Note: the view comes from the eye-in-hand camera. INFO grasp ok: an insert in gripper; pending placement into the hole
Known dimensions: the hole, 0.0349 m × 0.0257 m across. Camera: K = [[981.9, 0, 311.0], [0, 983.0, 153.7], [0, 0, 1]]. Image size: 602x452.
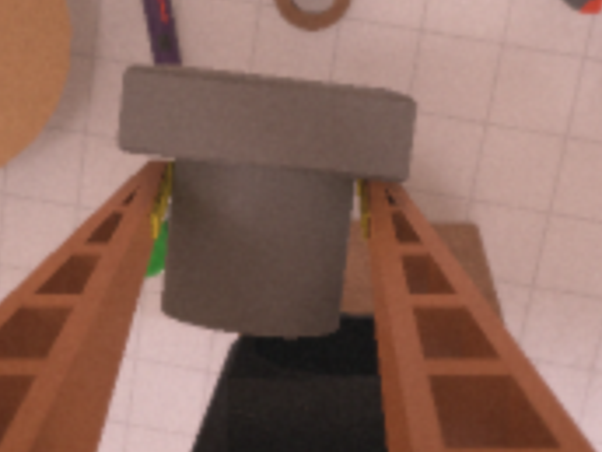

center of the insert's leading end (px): [249, 316]
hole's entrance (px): [346, 345]
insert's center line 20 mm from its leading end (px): [261, 212]
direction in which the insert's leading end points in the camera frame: [-0.11, 0.99, 0.09]
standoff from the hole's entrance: 3.6 mm
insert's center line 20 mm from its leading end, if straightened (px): [249, 215]
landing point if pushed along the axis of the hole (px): [249, 334]
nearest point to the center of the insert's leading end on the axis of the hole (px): [347, 326]
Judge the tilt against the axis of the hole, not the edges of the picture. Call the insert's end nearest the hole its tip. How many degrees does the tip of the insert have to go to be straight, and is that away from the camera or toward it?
8°, away from the camera
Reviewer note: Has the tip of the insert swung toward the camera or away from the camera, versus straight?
The tip has swung 8° toward the camera.
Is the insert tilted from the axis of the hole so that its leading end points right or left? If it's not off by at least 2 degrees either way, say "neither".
left
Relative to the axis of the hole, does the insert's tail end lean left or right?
right
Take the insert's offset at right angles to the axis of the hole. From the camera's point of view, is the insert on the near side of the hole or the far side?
The far side.
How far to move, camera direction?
4.5 mm toward the camera.
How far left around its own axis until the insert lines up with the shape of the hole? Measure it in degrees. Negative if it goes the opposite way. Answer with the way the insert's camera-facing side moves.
5
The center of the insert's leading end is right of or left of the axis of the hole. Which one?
left
